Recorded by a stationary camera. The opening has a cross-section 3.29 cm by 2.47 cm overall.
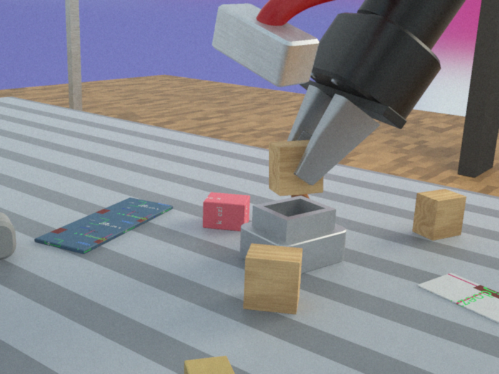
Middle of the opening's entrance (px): (294, 207)
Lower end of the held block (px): (295, 190)
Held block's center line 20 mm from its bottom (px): (295, 160)
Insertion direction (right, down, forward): [-0.04, 0.96, 0.28]
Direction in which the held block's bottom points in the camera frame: [0.01, 0.97, 0.23]
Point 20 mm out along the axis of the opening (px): (296, 177)
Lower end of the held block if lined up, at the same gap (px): (295, 191)
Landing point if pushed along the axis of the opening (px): (294, 206)
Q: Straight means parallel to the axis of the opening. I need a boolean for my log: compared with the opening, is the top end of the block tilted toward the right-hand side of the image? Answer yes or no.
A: no
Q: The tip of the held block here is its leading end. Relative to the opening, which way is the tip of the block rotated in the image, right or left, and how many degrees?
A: Right, 3.0 degrees
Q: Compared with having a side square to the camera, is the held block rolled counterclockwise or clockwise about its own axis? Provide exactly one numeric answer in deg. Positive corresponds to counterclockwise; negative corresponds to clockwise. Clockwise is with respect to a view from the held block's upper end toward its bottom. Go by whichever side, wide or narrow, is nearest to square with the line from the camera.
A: 21.3
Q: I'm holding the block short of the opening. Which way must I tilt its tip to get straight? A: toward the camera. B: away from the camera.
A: B
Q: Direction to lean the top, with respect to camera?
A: Toward the camera.
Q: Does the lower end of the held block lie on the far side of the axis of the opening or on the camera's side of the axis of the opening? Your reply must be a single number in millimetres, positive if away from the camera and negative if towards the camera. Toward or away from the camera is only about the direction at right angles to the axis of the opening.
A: 0.7
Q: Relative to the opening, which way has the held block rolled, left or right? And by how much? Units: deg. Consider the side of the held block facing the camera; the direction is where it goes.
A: 20.7° left
